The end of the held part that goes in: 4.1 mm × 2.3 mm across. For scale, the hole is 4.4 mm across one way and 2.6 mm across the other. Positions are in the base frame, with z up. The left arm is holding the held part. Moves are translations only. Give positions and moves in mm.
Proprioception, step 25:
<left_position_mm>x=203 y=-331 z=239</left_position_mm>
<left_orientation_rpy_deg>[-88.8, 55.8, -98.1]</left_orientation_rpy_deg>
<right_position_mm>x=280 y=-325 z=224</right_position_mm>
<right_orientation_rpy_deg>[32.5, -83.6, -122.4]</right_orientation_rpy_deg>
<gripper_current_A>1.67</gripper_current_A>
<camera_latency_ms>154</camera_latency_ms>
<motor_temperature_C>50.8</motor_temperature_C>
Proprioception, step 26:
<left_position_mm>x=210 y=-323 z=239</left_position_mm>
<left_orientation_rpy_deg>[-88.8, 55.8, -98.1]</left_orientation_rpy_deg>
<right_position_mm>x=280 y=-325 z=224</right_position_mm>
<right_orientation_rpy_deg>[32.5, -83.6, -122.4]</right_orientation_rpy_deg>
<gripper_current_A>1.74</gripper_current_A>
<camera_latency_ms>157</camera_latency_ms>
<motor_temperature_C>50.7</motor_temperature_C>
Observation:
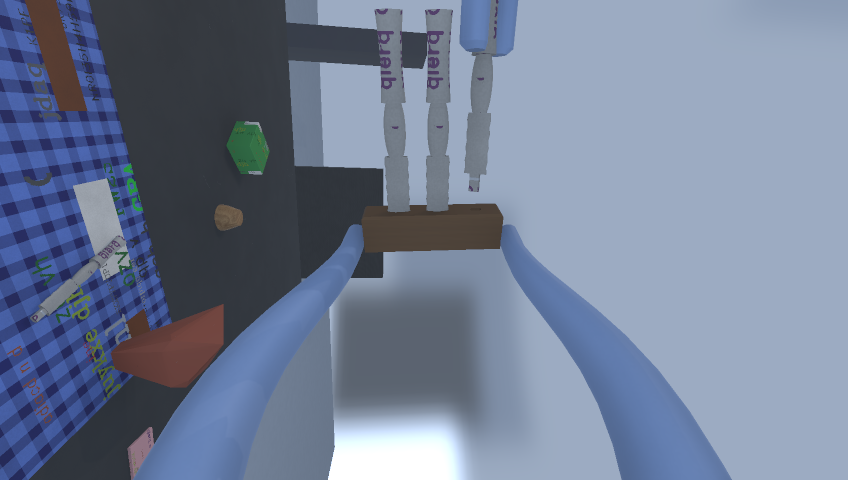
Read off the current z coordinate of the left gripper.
239

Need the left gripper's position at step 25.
x=203 y=-331 z=239
